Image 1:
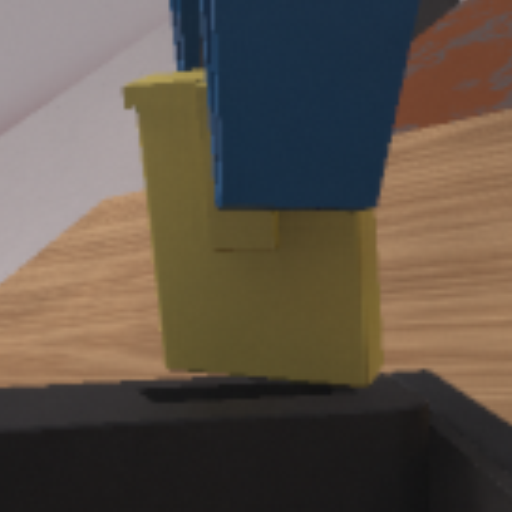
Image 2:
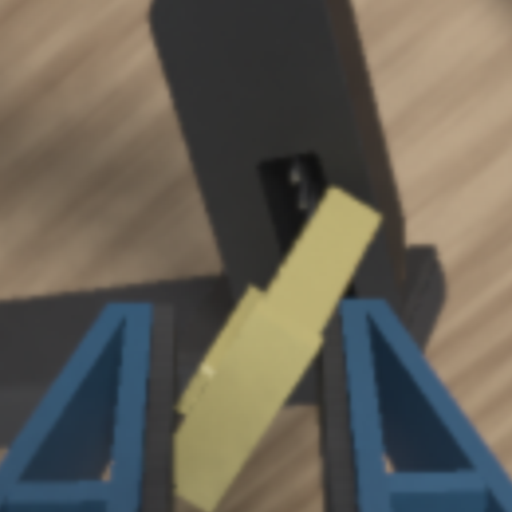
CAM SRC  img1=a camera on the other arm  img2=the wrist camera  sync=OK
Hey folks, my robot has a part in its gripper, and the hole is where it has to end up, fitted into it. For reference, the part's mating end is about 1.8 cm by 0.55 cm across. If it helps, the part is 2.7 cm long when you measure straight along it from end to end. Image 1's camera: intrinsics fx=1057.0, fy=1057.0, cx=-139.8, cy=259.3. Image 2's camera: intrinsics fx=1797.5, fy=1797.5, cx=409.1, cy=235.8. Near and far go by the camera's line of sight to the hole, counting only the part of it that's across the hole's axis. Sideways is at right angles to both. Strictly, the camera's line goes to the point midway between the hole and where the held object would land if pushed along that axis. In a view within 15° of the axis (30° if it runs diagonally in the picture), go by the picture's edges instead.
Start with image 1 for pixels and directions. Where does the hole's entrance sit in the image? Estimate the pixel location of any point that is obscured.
(245, 390)
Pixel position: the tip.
(270, 368)
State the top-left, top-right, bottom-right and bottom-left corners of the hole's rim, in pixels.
(134, 389), (330, 379), (362, 392), (154, 403)
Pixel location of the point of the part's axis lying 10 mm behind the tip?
(261, 263)
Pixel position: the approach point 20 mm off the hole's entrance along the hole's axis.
(242, 170)
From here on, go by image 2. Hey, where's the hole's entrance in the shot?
(309, 239)
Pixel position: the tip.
(313, 270)
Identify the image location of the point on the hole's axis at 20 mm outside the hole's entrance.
(294, 361)
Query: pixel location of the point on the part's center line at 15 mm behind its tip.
(270, 345)
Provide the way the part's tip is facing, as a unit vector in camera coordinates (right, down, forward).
[0.20, -0.42, 0.88]
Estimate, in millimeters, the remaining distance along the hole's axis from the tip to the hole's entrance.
2.0 mm
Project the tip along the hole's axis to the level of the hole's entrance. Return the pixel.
(314, 259)
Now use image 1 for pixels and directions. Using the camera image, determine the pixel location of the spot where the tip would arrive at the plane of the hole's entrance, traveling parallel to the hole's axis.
(270, 389)
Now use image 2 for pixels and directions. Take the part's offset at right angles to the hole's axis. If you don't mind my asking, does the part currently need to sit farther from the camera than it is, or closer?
closer
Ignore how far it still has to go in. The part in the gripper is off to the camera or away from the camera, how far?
Away from the camera, 2.2 mm.
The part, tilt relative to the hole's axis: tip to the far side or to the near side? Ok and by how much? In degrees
4° to the far side
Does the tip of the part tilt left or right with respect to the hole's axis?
Right
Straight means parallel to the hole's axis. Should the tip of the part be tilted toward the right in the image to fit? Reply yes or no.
no
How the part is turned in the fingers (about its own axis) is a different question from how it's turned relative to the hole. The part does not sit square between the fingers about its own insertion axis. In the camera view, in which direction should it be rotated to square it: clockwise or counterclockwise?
Counterclockwise
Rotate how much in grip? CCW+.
+28°
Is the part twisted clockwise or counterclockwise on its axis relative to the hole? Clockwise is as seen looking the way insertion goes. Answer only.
Clockwise
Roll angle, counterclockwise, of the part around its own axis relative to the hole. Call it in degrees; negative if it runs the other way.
-41
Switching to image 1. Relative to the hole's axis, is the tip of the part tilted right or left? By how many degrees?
4° right
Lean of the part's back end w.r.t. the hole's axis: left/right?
Left
